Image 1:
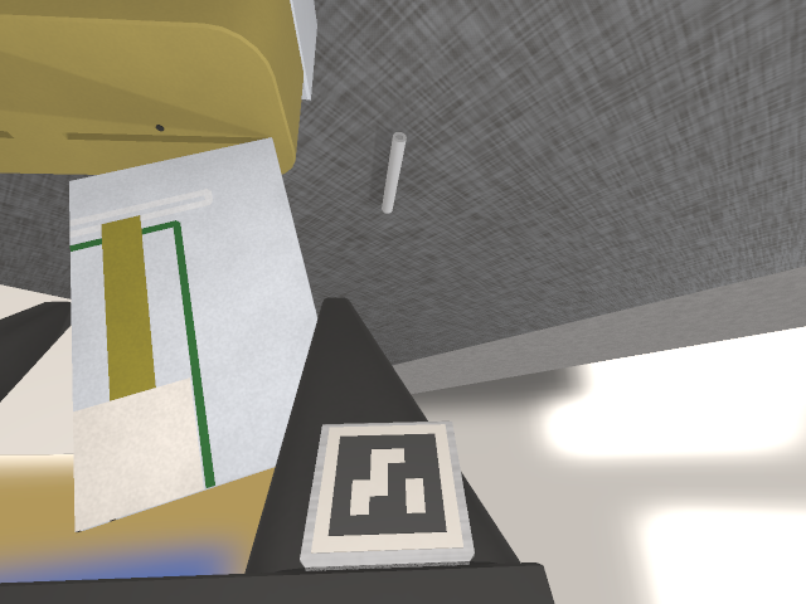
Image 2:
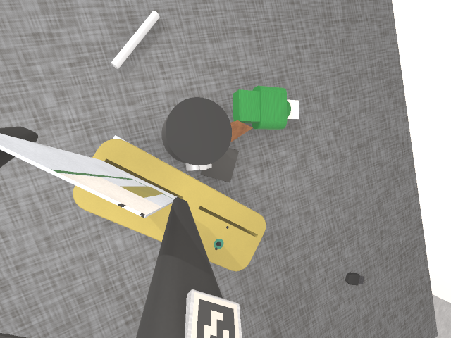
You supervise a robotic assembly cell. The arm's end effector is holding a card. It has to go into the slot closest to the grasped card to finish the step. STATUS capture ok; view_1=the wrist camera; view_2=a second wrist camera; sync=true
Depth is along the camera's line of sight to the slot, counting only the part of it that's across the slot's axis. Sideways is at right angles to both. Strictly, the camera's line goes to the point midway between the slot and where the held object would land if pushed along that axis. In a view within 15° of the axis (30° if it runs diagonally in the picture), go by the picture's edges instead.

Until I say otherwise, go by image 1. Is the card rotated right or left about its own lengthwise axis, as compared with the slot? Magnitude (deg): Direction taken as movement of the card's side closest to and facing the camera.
Left, 2 deg
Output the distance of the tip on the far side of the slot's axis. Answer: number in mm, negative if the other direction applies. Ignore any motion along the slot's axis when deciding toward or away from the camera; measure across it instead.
-2.3
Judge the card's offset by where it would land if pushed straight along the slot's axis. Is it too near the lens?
Yes
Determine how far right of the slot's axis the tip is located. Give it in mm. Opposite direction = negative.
2.8
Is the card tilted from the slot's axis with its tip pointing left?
Yes
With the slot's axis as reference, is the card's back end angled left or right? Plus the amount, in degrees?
Right, 14 deg
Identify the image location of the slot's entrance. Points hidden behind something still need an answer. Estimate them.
(167, 138)
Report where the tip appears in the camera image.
(174, 159)
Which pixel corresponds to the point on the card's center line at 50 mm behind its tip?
(197, 323)
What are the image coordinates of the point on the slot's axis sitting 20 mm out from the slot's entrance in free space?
(152, 196)
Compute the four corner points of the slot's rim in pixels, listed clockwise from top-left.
(60, 132), (266, 137), (268, 144), (67, 139)
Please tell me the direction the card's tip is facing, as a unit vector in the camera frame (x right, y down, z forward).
[-0.30, -0.89, 0.35]
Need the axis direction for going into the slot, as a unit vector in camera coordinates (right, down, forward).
[-0.03, -0.92, 0.38]
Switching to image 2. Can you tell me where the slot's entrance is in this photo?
(146, 180)
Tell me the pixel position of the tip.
(140, 180)
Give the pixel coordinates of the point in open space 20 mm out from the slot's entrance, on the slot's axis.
(146, 184)
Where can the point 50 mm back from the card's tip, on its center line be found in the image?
(107, 176)
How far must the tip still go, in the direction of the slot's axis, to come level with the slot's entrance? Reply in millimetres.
7.6 mm
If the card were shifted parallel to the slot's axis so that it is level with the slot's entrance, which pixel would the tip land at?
(140, 178)
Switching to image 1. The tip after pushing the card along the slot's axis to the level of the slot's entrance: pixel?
(179, 137)
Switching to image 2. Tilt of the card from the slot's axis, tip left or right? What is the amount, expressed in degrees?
Right, 14 deg
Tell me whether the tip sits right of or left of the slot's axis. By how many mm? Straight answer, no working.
Left, 3.3 mm
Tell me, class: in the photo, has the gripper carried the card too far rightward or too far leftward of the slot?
It has carried it too far leftward.
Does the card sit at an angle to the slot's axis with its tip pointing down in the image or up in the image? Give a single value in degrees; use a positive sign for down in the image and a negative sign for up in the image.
8
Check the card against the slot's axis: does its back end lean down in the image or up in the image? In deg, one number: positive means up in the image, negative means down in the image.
8
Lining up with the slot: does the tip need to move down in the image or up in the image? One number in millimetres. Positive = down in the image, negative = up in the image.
1.5
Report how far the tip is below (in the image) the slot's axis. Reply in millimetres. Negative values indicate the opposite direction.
-1.5
